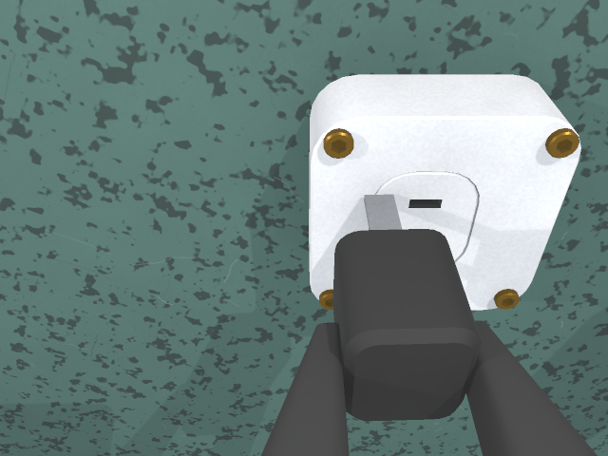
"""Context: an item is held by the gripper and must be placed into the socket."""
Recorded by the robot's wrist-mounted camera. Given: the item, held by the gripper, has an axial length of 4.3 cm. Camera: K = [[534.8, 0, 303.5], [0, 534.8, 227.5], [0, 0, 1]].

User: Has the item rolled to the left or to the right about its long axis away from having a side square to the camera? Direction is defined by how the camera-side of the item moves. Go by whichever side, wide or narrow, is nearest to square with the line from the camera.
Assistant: Right
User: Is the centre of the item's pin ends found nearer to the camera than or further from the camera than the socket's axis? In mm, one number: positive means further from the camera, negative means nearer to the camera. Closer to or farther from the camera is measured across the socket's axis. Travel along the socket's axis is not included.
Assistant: -5.1
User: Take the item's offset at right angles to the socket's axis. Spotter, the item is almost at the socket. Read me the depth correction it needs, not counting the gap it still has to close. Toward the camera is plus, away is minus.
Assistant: -5.1 mm
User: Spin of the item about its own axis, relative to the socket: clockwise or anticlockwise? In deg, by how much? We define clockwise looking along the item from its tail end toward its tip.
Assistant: 1° anticlockwise
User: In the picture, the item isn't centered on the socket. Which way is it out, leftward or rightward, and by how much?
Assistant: Leftward, 9.5 mm
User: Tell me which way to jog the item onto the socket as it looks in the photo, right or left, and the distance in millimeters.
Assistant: Right, 9.5 millimeters
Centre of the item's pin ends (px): (376, 218)
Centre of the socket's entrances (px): (421, 225)
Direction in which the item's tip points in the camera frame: [-0.02, -0.65, 0.76]
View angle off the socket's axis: 41°
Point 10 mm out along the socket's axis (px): (429, 255)
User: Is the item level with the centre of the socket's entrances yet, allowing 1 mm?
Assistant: Yes
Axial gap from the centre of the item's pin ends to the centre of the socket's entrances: 0.3 mm
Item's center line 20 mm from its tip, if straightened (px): (387, 282)
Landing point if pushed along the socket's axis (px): (376, 218)
